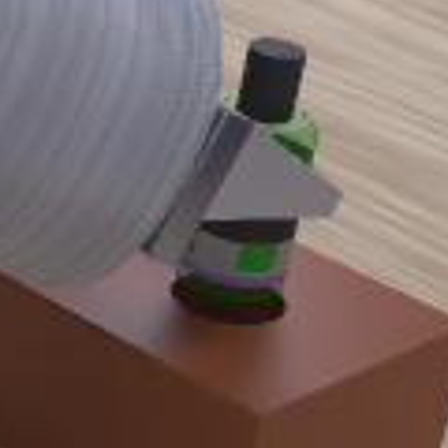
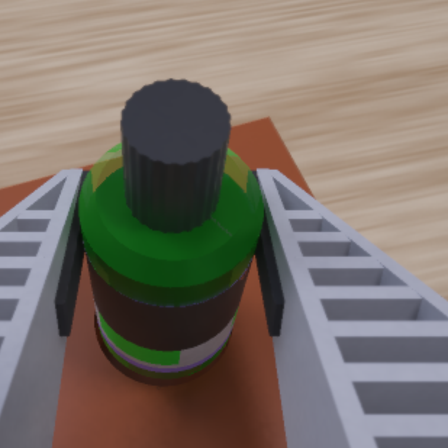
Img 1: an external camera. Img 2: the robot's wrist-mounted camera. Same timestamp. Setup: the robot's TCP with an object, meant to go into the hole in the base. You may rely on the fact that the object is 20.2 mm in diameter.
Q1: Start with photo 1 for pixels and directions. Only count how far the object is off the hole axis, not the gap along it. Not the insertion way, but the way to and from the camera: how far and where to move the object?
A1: 1 mm farther from the camera
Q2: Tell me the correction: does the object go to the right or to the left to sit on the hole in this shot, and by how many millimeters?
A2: To the right, 1 millimeter
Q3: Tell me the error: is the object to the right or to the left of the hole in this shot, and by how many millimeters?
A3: To the left, 1 millimeter
